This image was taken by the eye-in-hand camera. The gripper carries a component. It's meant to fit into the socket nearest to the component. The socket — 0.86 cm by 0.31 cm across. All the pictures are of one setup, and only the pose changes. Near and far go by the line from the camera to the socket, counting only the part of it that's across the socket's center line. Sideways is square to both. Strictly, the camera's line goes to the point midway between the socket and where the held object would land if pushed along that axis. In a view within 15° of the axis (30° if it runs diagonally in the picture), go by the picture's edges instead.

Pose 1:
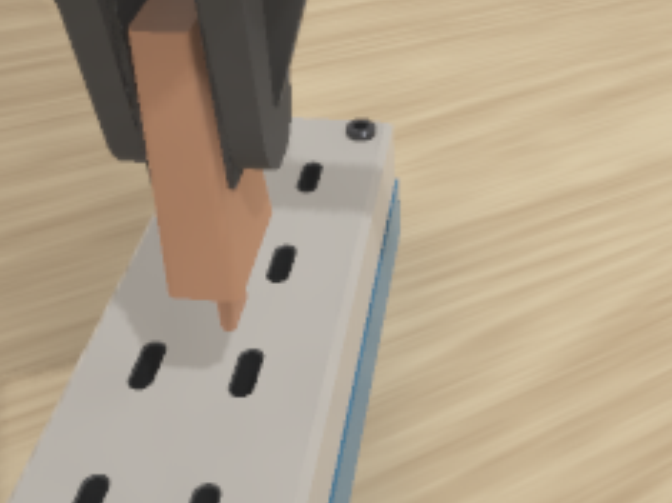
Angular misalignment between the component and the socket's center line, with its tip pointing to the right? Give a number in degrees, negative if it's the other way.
0.0

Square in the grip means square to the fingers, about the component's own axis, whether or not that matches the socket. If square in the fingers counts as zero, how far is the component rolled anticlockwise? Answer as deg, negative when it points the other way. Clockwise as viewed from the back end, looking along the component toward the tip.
0.0

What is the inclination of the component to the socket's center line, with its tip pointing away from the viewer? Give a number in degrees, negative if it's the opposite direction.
0.0

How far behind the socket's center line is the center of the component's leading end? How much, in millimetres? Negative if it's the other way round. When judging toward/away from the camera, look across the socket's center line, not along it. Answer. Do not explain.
0.0

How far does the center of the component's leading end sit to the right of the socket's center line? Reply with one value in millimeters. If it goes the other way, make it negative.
0.0

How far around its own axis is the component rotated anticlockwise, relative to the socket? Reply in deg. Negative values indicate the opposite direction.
0.0

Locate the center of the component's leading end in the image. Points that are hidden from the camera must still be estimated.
(234, 312)

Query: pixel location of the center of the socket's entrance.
(246, 372)

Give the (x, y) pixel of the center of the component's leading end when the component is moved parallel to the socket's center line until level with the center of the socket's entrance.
(246, 372)

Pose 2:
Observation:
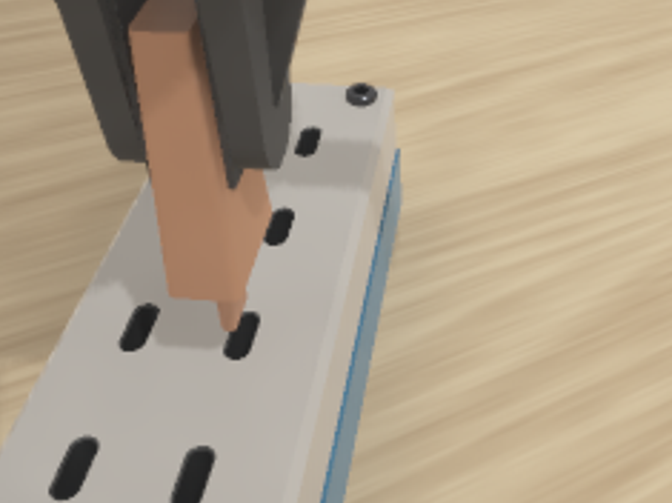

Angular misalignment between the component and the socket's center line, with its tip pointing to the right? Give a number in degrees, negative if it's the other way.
0.1

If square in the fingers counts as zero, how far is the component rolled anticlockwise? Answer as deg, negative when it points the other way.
0.0

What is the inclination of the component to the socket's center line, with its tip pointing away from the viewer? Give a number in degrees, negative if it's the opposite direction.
-0.1

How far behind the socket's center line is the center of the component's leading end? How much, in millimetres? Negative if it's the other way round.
0.2

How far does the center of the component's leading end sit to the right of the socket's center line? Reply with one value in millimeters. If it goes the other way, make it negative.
-0.4

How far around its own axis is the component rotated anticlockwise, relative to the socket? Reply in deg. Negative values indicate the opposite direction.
0.0

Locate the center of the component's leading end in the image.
(234, 312)

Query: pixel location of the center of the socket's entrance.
(242, 334)

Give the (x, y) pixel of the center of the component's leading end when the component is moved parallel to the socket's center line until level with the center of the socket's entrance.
(238, 334)

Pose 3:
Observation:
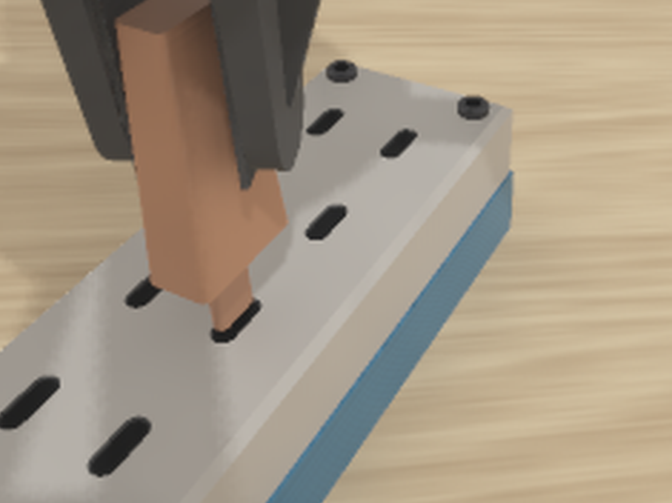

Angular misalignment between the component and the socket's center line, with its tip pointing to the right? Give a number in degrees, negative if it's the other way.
-0.2

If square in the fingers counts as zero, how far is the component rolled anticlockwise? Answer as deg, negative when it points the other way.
-21.3

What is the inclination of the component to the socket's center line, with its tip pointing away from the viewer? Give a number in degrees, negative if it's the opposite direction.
-0.1

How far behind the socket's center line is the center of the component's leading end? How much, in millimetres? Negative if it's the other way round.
-0.1

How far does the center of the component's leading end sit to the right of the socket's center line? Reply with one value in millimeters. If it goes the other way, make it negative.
-0.1

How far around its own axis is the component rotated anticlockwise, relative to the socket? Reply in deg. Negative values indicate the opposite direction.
0.0

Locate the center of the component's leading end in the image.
(233, 313)

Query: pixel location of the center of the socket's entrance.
(236, 319)

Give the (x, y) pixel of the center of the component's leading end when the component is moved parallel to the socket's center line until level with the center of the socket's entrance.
(235, 320)

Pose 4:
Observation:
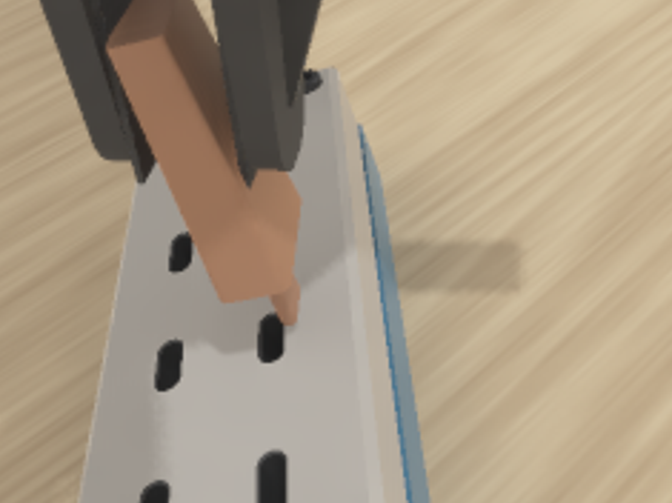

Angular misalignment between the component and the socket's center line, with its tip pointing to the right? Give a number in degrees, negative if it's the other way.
0.0

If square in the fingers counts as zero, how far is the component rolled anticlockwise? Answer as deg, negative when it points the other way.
7.2

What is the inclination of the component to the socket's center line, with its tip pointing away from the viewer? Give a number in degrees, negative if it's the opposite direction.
0.0

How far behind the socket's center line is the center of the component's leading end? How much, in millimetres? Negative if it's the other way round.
1.1

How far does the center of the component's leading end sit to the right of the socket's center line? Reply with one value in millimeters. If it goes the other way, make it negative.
4.3

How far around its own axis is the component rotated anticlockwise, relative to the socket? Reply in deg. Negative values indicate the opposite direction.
-6.3

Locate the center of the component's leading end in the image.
(292, 306)

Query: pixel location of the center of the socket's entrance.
(271, 337)

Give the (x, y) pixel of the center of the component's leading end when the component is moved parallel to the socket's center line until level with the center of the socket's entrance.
(297, 317)
